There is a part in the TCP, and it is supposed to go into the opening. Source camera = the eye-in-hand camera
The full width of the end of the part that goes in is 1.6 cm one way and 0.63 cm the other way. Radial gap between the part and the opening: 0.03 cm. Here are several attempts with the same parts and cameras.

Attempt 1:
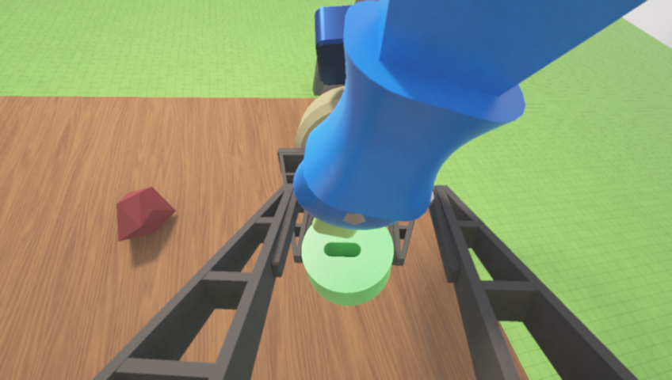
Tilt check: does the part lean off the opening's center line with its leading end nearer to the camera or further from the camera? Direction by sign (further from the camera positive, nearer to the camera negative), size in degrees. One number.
+3.4
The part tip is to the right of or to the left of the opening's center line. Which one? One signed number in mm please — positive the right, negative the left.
-2.5

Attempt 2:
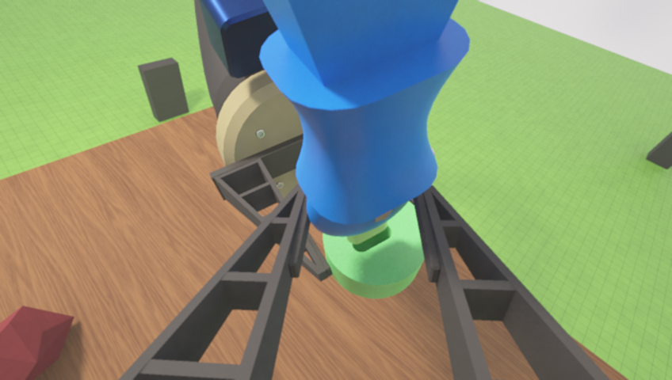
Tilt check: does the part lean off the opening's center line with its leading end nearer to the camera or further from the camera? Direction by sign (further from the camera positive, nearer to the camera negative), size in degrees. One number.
-1.8
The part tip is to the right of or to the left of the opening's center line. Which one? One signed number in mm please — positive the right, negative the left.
-2.2

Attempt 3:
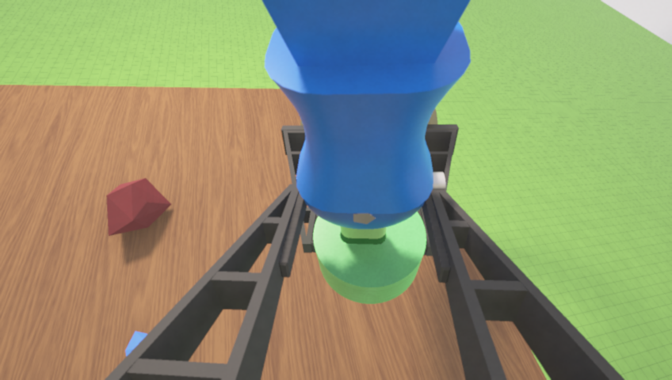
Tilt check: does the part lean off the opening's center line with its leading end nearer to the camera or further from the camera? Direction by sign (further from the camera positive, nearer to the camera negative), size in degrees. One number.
0.0
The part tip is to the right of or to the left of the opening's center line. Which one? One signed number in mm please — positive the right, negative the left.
0.0

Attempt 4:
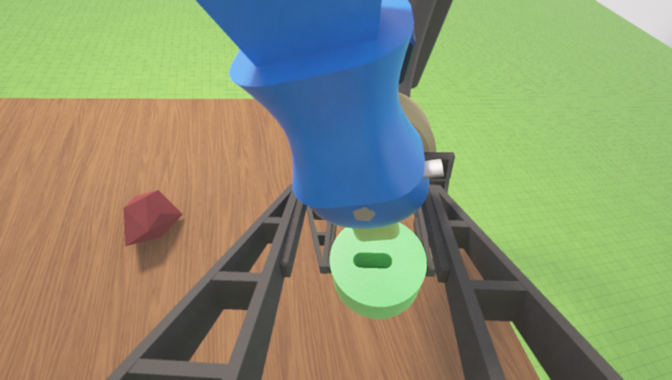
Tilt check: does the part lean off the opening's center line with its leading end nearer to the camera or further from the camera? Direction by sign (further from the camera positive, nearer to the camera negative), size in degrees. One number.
-3.6
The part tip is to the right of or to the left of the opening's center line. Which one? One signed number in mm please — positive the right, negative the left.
+1.0

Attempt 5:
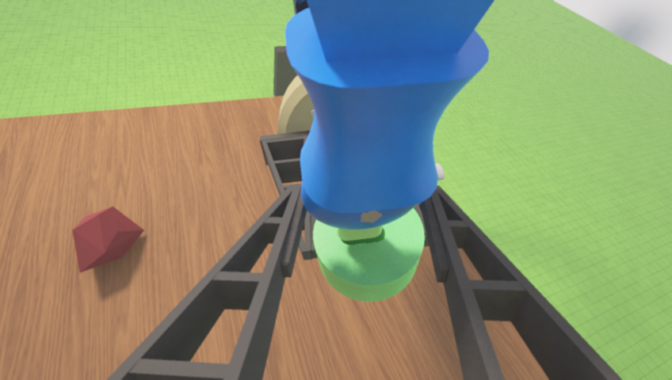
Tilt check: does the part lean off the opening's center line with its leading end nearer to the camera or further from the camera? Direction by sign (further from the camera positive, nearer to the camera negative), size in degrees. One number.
-1.6
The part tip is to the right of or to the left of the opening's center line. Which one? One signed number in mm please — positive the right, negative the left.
-1.3
